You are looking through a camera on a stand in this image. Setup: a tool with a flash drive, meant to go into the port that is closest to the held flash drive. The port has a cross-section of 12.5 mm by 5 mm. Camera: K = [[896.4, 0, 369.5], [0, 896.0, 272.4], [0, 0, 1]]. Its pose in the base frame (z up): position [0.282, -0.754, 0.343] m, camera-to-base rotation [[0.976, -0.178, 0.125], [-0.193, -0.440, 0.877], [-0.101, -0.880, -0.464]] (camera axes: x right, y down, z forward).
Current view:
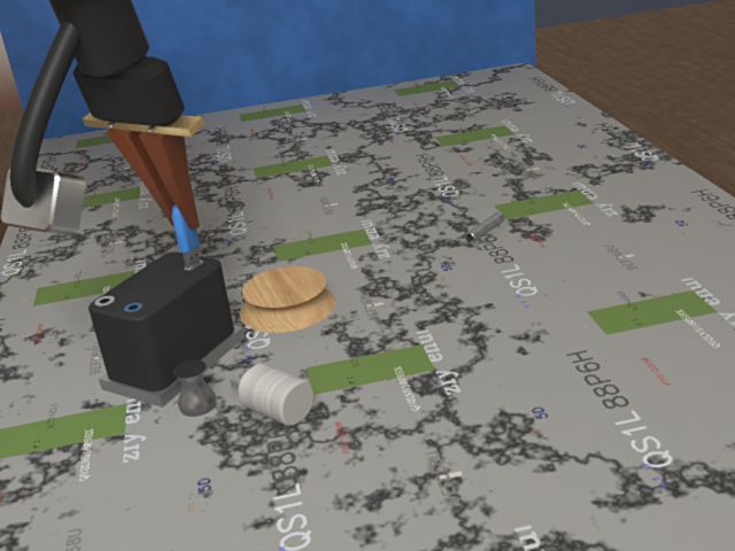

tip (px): [193, 263]
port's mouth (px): [193, 265]
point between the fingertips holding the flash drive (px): [186, 227]
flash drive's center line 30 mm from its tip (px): [184, 224]
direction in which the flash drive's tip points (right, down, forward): [0.10, 0.88, 0.46]
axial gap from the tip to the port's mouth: 0.0015 m
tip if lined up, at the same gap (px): [193, 263]
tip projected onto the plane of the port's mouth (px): [193, 265]

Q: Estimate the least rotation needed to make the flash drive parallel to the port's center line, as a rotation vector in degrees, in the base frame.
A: [0, 0, 0]

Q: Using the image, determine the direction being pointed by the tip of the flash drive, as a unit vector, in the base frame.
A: [0.00, 0.00, -1.00]

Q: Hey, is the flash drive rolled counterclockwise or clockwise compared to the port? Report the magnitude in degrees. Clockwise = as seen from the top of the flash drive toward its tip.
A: Can't tell exactly from this view: probably between 19° clockwise and 12° counterclockwise. A closer look or another angle would help.

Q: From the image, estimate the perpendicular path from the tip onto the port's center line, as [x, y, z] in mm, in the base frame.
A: [0.0, 0.0, 0.0]
